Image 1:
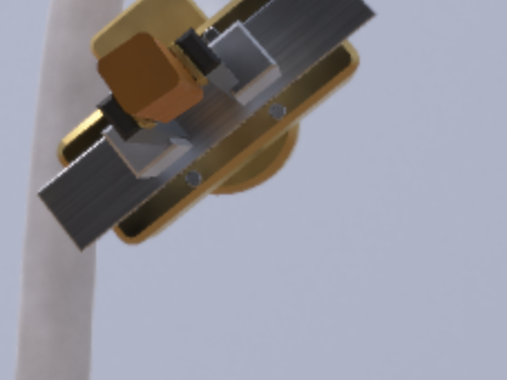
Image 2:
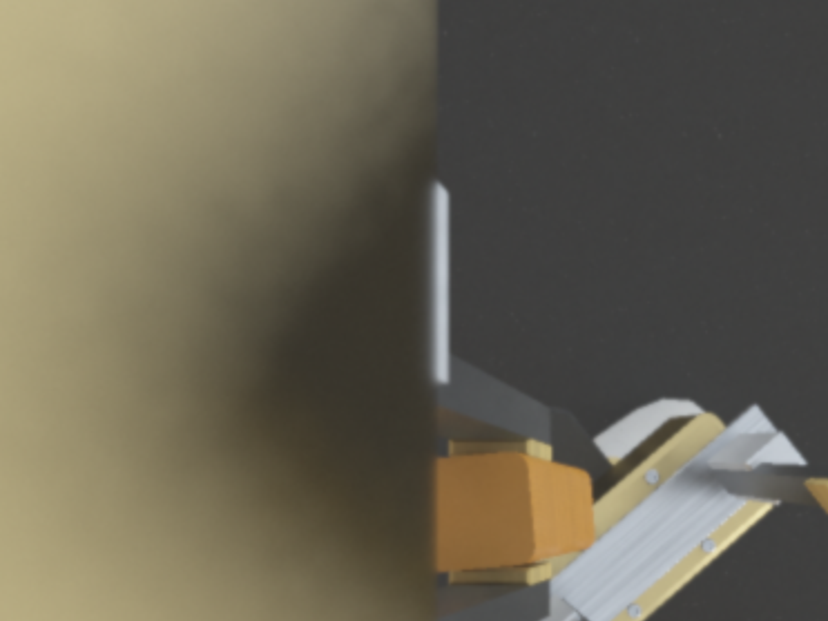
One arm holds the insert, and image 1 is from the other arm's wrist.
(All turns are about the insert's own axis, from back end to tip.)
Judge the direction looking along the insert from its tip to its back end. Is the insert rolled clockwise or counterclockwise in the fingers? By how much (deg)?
5° clockwise
